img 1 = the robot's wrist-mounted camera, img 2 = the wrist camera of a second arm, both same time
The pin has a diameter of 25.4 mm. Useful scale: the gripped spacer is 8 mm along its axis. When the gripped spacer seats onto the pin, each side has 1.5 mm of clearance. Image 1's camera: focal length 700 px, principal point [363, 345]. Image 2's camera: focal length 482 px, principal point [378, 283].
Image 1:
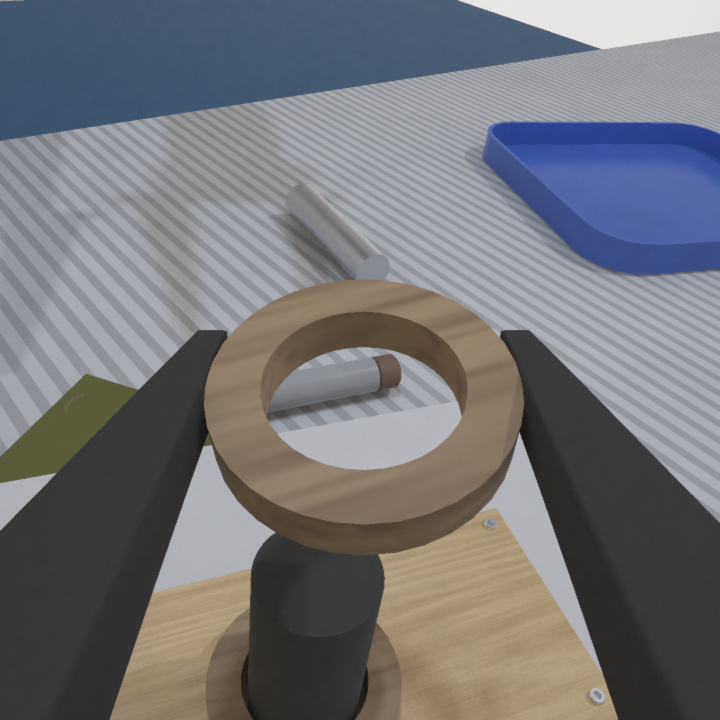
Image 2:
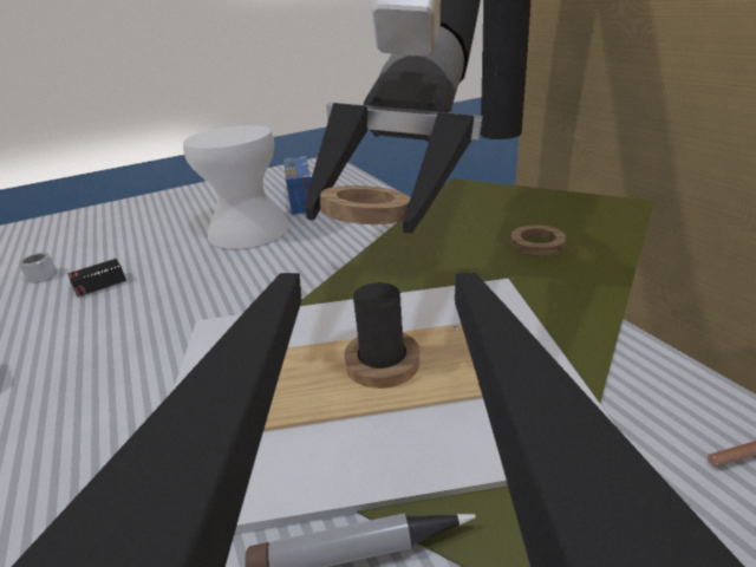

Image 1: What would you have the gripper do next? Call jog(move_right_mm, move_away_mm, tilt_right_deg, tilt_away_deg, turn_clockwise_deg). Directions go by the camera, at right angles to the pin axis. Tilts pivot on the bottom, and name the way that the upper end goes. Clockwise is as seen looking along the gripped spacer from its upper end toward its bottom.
jog(-3.8, 4.3, 6, 9, 0)

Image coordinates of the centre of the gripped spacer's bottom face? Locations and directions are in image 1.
[363, 417]

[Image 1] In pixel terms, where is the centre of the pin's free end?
[318, 574]

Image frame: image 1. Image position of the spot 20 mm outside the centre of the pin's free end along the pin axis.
[327, 505]

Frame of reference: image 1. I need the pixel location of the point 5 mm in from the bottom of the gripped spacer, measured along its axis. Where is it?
[363, 395]

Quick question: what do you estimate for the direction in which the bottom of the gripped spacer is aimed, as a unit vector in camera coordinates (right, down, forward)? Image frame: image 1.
[0.00, 0.69, 0.72]

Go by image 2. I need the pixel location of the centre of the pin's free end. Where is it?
[376, 294]

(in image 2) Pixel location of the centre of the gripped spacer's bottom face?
[364, 211]

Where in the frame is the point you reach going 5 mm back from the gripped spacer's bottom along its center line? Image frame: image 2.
[365, 201]

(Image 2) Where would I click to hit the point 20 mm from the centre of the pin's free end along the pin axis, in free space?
[373, 261]

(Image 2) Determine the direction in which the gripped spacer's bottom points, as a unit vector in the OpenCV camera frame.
[-0.07, 0.91, 0.41]

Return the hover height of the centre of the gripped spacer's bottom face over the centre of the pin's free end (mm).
45 mm

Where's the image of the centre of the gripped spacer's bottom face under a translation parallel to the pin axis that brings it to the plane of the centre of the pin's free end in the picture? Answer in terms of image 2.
[372, 289]

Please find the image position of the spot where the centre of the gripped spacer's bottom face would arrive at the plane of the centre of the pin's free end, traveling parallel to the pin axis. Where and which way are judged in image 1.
[335, 597]
